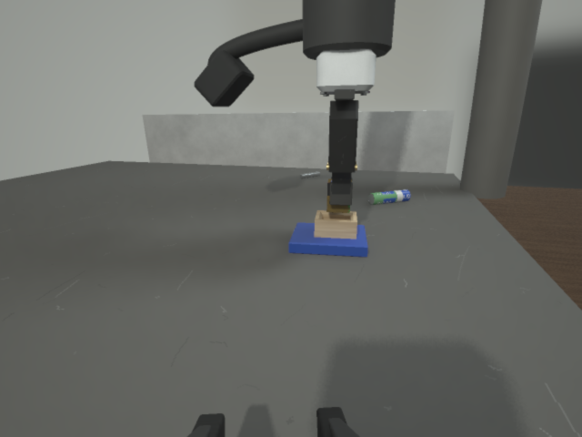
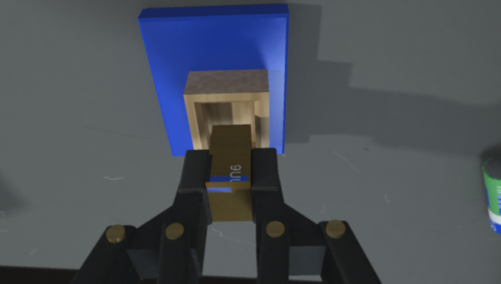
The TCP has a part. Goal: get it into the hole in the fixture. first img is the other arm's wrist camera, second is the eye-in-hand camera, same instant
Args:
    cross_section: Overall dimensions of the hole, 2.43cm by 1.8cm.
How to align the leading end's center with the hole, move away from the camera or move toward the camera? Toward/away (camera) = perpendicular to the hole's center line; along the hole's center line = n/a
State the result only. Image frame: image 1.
toward
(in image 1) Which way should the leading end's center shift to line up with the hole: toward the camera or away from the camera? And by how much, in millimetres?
toward, 1.3 mm
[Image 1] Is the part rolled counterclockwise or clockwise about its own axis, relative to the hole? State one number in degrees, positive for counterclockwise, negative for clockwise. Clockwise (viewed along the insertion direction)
0
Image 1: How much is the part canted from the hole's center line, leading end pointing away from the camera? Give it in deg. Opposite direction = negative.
0
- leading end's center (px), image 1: [338, 210]
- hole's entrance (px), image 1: [336, 215]
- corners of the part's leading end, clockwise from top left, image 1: [327, 207], [349, 208], [349, 213], [326, 212]
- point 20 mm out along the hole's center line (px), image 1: [336, 192]
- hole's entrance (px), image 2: [230, 133]
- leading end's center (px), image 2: [233, 145]
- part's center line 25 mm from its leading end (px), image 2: [230, 202]
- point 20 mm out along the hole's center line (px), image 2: [227, 174]
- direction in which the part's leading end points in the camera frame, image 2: [0.00, -0.68, 0.73]
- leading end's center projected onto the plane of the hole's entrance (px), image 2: [234, 136]
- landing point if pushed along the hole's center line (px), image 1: [338, 215]
